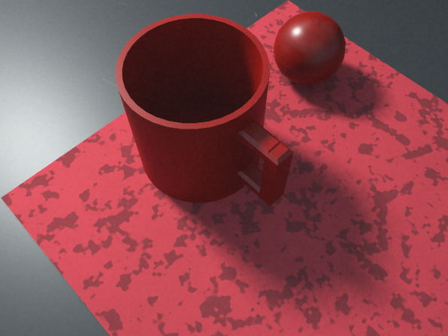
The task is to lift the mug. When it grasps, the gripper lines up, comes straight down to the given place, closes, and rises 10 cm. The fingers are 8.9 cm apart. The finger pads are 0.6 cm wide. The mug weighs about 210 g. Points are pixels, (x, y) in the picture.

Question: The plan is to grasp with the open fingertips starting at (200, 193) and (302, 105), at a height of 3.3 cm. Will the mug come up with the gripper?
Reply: Yes.
